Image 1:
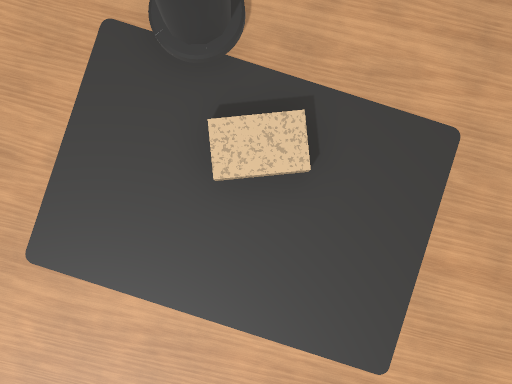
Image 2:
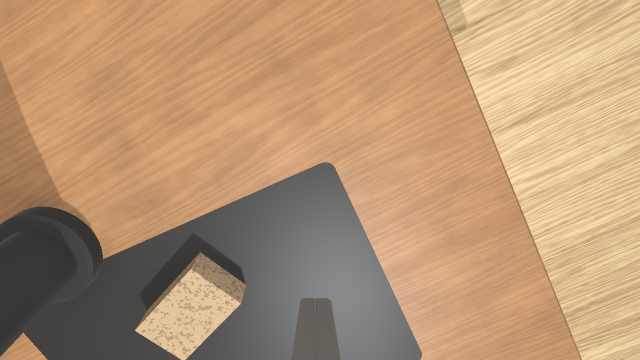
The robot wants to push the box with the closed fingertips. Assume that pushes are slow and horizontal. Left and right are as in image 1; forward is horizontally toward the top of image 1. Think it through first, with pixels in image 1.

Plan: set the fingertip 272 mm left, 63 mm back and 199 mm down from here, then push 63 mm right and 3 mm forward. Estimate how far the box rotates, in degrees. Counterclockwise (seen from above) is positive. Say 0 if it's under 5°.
Center of mass: (259, 145)
Path: (169, 179) to (237, 175)
Looking along the push, its line passes 27 mm right of the center of mass.
Pushing on the right turns it counterclockwise.
Answer: 17
